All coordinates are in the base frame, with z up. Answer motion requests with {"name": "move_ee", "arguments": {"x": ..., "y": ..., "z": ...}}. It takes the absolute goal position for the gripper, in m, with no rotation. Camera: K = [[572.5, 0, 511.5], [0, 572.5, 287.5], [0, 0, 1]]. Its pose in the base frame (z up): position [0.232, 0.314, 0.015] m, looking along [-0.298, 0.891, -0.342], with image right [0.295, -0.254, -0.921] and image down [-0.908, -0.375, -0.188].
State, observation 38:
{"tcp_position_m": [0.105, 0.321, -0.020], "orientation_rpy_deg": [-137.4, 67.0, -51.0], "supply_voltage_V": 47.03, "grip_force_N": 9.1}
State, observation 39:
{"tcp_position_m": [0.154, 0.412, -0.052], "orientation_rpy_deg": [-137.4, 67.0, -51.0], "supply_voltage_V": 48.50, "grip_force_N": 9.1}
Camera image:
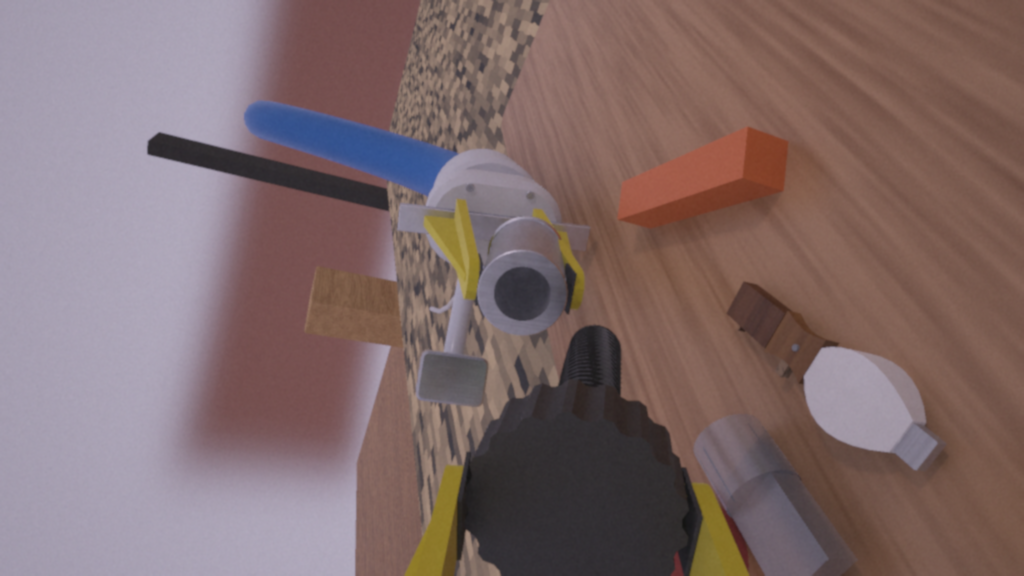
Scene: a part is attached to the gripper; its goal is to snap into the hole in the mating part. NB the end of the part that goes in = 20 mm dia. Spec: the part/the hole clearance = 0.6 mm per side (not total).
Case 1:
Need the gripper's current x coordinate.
0.154 m
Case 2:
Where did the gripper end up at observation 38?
[0.105, 0.321, -0.020]
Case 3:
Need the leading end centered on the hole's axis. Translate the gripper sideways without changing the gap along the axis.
{"name": "move_ee", "arguments": {"x": 0.166, "y": 0.422, "z": -0.021}}
